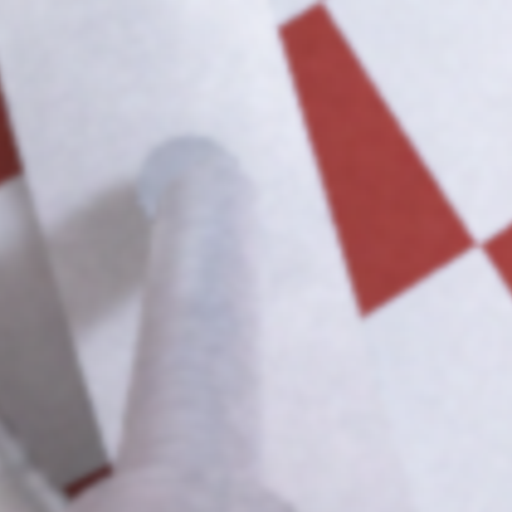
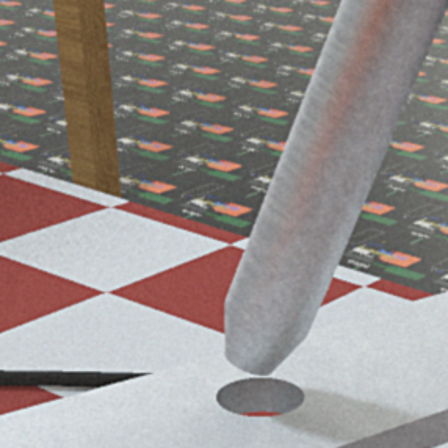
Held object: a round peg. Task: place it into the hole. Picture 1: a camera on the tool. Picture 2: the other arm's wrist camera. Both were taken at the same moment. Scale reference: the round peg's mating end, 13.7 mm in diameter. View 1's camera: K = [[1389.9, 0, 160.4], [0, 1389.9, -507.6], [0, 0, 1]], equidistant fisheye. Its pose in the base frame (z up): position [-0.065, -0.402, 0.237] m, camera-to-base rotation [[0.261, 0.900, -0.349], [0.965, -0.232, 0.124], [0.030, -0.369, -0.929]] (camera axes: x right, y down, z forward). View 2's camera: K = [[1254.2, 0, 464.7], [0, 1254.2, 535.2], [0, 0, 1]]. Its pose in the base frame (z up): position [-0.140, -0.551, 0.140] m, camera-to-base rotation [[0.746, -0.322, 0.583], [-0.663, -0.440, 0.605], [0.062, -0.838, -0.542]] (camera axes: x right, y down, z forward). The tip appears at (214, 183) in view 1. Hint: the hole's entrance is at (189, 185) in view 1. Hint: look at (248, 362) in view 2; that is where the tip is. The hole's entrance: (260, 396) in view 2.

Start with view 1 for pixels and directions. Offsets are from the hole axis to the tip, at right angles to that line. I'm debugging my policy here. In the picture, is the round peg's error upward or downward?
Upward

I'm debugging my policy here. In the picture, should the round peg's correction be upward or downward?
Downward

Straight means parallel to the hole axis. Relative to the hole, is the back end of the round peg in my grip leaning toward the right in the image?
No

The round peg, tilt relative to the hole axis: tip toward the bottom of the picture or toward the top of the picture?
Up

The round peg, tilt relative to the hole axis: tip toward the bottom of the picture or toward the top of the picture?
Up
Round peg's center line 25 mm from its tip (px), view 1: (206, 282)
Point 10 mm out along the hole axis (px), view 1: (193, 195)
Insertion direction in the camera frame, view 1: [-0.03, 0.37, 0.93]
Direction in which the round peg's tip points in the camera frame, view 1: [0.07, 0.01, 1.00]
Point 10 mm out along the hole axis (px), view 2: (258, 338)
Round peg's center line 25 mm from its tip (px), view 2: (306, 220)
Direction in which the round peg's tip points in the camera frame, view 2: [-0.42, 0.80, 0.43]
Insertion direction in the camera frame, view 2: [-0.06, 0.84, 0.54]
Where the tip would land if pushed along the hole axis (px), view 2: (249, 389)
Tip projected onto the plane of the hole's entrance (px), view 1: (212, 179)

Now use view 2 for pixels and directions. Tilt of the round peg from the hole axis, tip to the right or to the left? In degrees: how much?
21.9 deg left

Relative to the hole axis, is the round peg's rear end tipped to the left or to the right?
Right
